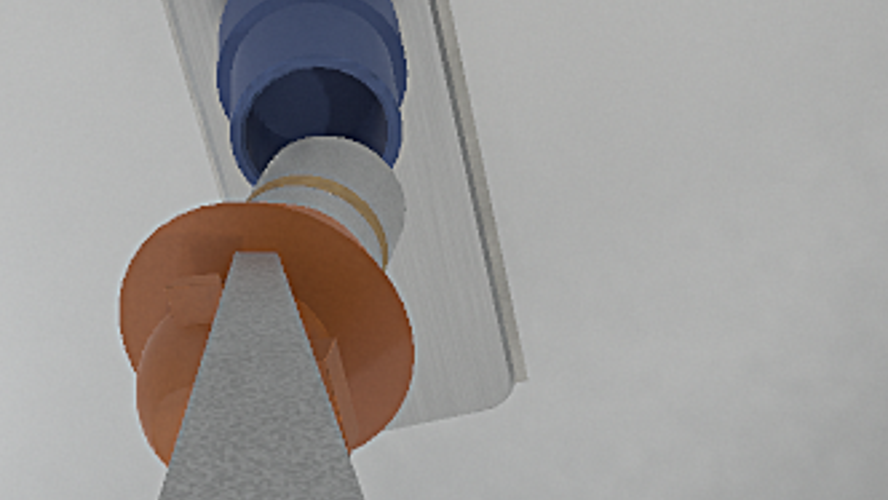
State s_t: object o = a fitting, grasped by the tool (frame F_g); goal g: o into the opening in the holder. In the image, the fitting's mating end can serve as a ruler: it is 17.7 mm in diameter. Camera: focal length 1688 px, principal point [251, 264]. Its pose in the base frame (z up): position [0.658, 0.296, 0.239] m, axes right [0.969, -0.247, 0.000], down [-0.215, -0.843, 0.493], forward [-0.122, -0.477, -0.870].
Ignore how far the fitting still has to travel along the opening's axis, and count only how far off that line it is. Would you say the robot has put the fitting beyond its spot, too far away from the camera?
Yes

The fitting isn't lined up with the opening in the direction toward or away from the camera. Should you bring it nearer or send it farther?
Nearer

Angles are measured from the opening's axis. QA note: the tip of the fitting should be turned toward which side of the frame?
Left

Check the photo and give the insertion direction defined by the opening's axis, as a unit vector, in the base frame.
[0.00, 0.00, -1.00]

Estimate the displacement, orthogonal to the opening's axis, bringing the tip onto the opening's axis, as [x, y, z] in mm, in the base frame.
[-1.2, 1.2, 0.0]

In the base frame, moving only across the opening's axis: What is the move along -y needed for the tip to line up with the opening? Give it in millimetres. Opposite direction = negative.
-1
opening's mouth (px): [316, 135]
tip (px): [333, 200]
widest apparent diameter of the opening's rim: 144 px
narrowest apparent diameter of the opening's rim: 130 px
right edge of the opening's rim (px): [388, 129]
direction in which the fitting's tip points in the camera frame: [0.27, -0.48, 0.83]
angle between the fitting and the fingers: 16 deg
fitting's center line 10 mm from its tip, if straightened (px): [337, 241]
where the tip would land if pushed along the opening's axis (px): [328, 142]
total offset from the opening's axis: 2 mm
